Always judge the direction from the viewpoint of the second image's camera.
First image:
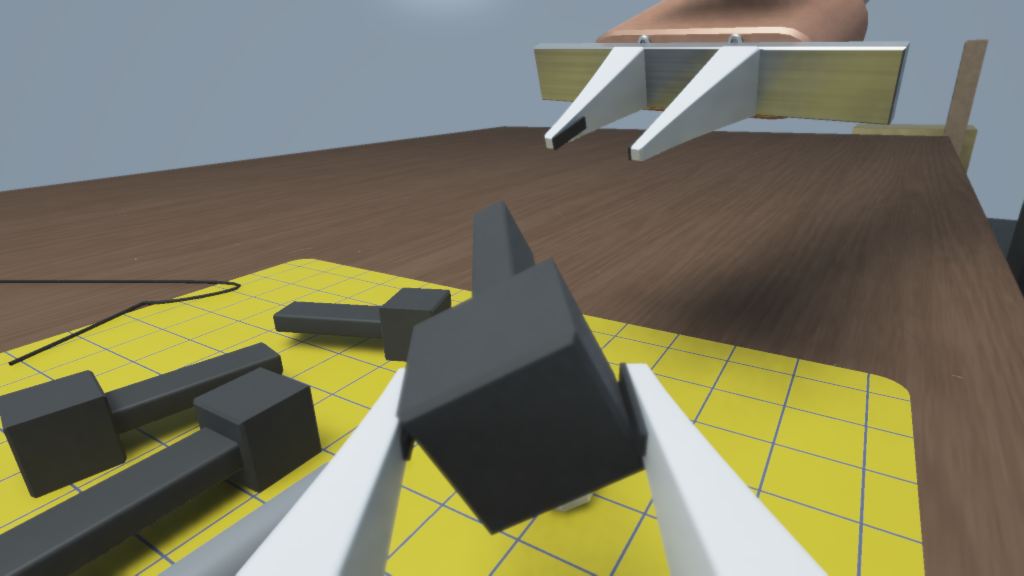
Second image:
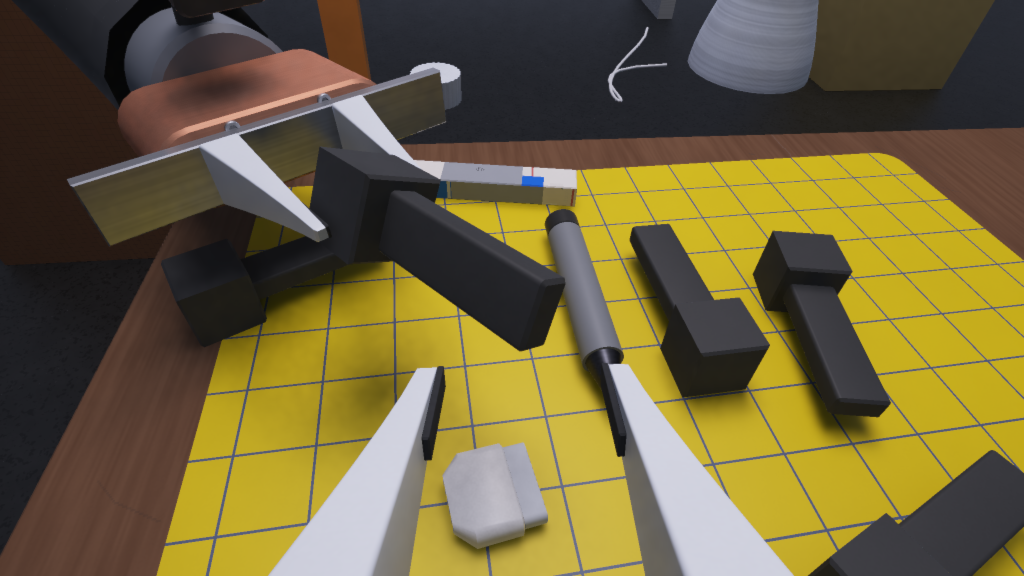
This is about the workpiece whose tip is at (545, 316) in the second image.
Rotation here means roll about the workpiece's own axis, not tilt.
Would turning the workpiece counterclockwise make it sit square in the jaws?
Yes
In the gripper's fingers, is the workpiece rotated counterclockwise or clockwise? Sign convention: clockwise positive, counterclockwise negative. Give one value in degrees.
26
